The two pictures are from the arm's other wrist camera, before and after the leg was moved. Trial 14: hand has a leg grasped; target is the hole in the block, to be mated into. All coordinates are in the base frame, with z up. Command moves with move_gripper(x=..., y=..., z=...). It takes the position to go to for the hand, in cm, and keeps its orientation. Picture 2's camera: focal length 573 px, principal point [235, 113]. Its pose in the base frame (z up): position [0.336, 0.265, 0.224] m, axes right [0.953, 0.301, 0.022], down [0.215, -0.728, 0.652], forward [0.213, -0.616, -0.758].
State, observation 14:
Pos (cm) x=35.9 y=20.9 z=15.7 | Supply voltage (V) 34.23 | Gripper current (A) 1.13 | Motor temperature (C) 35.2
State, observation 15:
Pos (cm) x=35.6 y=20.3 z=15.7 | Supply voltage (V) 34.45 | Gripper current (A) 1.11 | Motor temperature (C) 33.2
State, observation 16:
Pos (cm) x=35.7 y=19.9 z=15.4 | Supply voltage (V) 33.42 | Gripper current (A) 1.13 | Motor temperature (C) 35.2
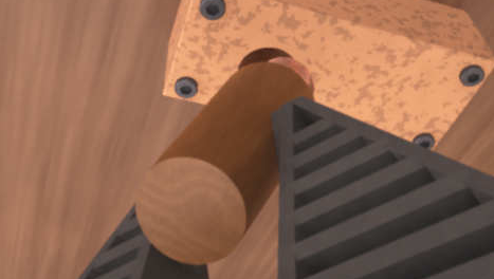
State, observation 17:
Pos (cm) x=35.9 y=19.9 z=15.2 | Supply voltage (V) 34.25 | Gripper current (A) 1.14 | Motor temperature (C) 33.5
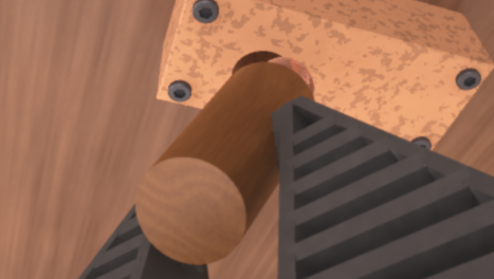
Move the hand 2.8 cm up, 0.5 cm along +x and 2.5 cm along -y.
move_gripper(x=36.4, y=17.4, z=18.0)
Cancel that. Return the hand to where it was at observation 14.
move_gripper(x=35.9, y=20.9, z=15.7)
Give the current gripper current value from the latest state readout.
1.14 A
